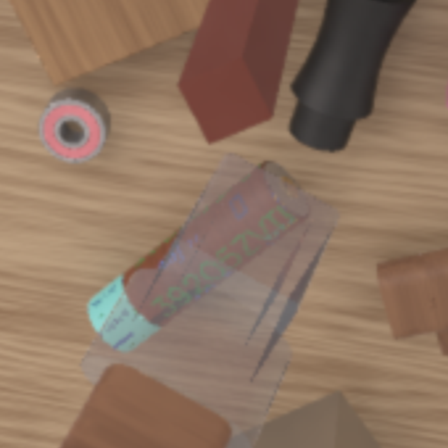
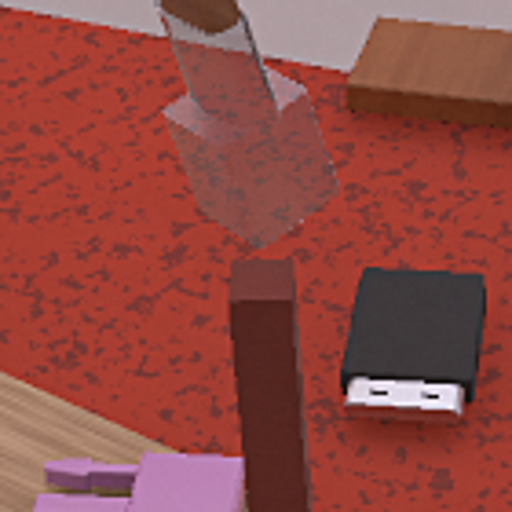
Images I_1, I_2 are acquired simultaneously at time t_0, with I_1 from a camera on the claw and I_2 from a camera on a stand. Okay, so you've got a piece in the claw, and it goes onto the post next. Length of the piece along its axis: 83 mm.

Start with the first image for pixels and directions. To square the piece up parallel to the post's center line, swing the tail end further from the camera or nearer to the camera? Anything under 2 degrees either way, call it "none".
Nearer
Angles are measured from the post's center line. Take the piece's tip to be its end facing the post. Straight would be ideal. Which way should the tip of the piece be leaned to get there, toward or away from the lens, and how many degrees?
Away from the lens, 8.6°
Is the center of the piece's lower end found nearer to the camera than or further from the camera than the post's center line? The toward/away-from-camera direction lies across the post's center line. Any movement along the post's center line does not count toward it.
Further
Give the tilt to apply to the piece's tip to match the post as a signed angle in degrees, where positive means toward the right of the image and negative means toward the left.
-9.2°
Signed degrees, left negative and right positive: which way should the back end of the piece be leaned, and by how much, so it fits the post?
+9.2°
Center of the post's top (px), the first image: (224, 101)
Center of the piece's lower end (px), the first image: (259, 224)
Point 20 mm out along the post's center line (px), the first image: (203, 173)
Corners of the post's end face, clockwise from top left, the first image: (177, 85), (241, 56), (272, 118), (208, 145)
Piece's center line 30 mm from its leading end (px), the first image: (173, 391)
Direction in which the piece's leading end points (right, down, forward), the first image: [0.38, -0.64, 0.67]
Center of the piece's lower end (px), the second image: (271, 202)
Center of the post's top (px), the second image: (260, 280)
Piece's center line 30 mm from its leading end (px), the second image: (205, 25)
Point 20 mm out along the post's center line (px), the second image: (251, 167)
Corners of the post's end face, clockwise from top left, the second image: (231, 260), (293, 259), (291, 299), (227, 301)
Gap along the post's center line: 20.3 mm
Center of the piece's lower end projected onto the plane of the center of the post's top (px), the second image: (280, 317)
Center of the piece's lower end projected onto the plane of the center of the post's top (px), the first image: (275, 148)
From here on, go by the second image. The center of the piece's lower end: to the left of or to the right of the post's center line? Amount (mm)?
Right, 2.3 mm
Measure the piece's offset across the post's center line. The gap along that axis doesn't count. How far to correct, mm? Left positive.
2.3 mm
